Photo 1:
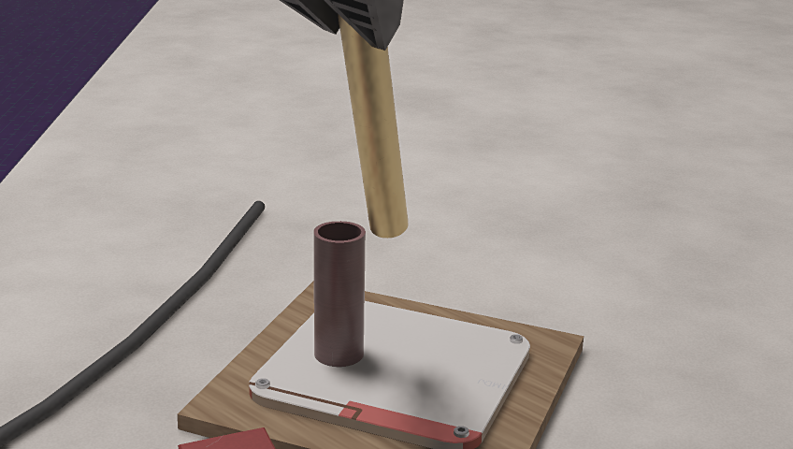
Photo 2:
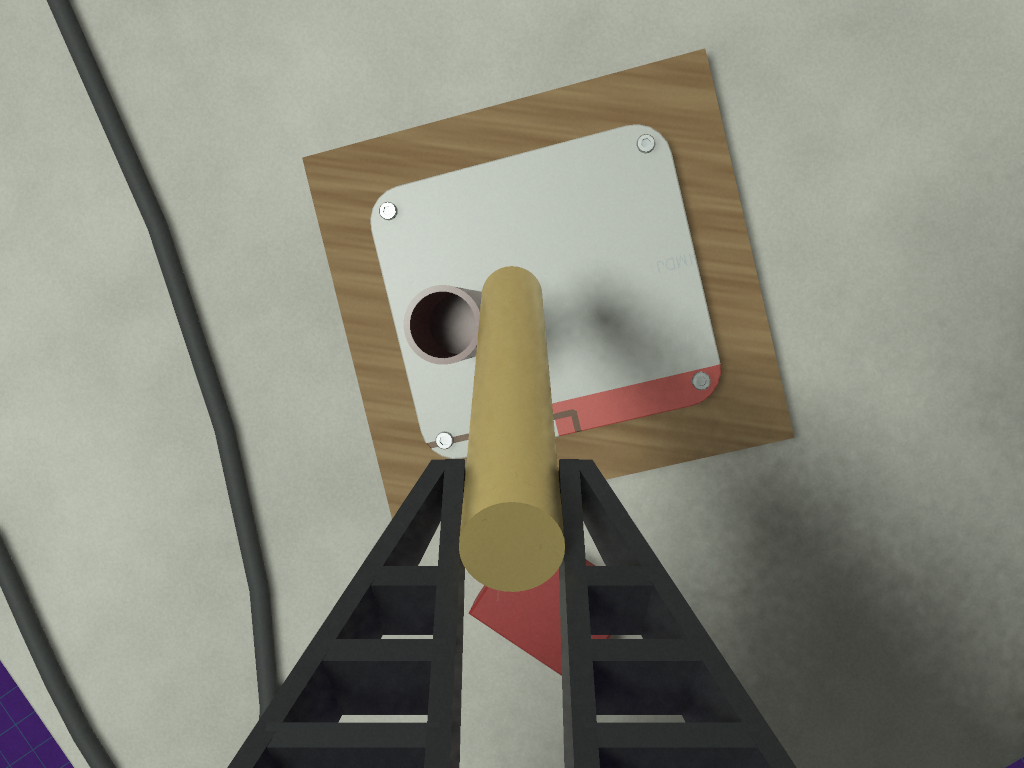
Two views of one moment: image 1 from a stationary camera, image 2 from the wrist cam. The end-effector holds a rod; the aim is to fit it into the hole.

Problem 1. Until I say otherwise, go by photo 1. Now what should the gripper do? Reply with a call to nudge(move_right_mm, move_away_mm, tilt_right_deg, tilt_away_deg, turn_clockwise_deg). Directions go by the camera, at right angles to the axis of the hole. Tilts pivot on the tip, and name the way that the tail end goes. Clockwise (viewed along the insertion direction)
nudge(-15.2, 3.9, 7, 19, 0)
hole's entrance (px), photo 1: [339, 231]
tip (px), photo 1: [389, 224]
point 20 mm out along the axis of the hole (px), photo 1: [339, 171]
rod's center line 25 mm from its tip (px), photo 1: [380, 162]
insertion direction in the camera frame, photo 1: [-0.02, 0.91, 0.41]
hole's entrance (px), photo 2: [442, 324]
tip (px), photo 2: [512, 295]
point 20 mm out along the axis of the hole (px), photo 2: [423, 325]
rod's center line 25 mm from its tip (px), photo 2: [512, 341]
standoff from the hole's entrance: 4.4 mm
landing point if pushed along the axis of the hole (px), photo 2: [514, 295]
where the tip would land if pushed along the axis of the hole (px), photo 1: [388, 237]
